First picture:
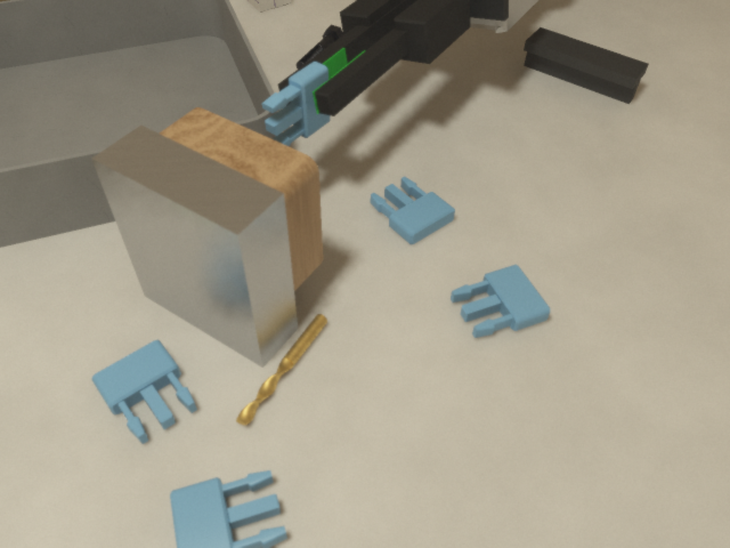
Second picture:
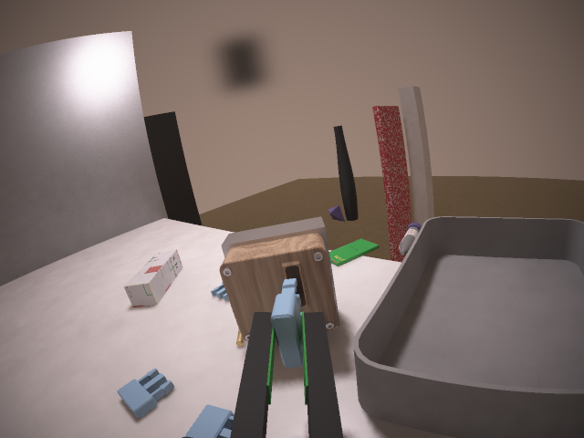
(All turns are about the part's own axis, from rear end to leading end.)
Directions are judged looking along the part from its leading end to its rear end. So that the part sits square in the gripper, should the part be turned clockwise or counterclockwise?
counterclockwise
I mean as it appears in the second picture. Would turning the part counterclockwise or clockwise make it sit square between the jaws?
clockwise
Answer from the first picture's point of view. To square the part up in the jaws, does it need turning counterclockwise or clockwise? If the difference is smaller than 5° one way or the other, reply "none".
counterclockwise
